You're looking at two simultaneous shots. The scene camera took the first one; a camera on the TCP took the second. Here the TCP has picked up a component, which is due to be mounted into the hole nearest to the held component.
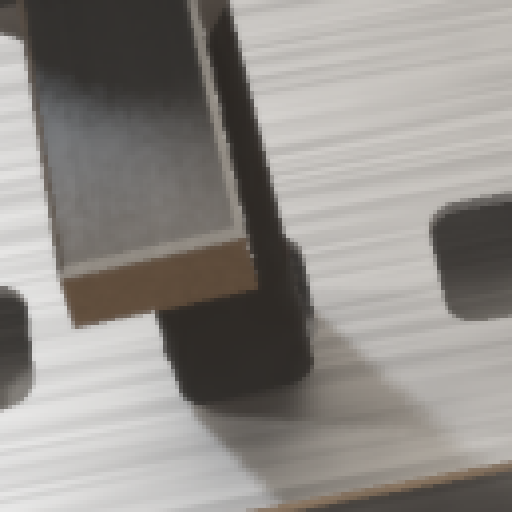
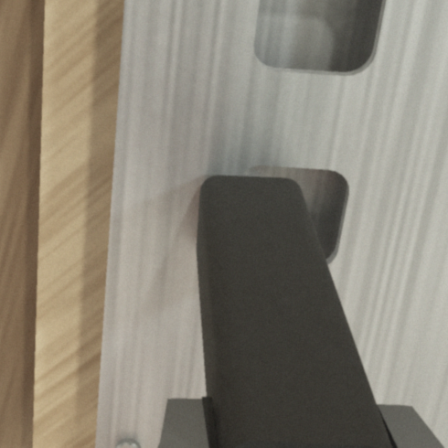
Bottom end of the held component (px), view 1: [238, 337]
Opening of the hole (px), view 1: [234, 303]
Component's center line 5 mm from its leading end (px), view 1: [231, 311]
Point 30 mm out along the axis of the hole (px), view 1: [196, 127]
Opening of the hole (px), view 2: [287, 219]
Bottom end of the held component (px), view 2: [248, 222]
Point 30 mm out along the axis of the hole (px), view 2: [325, 334]
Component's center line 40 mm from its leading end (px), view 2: [280, 387]
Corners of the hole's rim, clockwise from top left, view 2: [238, 163], [353, 171], [334, 271], [225, 264]
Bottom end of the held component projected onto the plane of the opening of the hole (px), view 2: [246, 215]
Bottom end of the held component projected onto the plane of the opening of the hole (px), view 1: [240, 349]
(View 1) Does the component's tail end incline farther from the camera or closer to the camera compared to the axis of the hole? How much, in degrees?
Closer, 1.4 deg
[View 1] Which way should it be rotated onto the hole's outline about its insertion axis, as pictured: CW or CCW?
CW
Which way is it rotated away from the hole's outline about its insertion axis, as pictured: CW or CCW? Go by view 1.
CCW
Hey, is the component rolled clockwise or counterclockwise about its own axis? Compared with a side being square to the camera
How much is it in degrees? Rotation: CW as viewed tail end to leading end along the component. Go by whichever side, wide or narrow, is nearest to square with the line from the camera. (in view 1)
Clockwise, 3.1 deg
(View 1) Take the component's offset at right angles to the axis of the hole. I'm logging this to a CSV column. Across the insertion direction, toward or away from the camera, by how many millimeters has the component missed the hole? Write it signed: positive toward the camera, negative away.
6.1
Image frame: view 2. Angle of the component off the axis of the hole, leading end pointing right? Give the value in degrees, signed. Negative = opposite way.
+0.8
